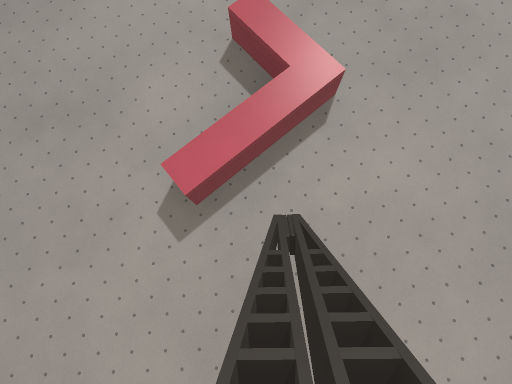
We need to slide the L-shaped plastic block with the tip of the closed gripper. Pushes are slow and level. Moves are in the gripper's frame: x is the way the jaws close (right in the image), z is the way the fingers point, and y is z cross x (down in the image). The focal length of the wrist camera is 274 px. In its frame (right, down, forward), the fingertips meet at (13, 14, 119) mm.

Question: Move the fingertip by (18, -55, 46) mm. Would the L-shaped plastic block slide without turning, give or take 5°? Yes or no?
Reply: No
